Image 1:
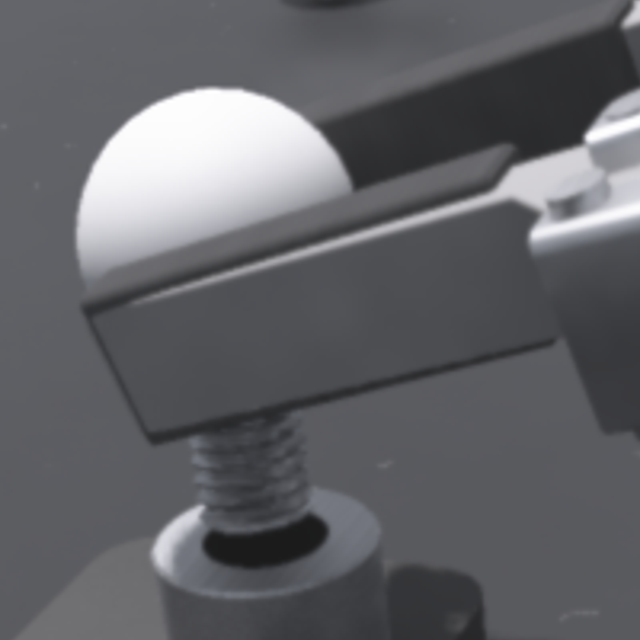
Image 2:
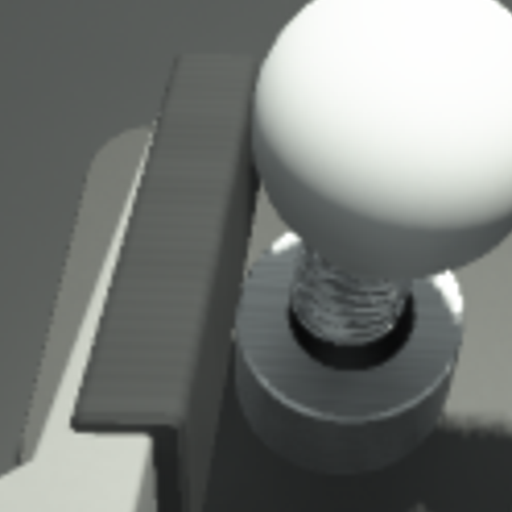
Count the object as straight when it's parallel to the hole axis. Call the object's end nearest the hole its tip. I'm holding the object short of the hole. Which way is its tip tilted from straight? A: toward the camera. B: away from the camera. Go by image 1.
A
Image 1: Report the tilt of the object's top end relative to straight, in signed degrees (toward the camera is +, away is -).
-8.4°
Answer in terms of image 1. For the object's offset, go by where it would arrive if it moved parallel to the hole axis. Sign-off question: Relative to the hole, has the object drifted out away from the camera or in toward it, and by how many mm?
In toward the camera, 0.8 mm
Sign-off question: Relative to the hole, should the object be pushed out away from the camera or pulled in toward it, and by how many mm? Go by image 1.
Out away from the camera, 0.8 mm
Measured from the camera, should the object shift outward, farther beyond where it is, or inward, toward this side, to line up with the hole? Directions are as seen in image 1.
Outward
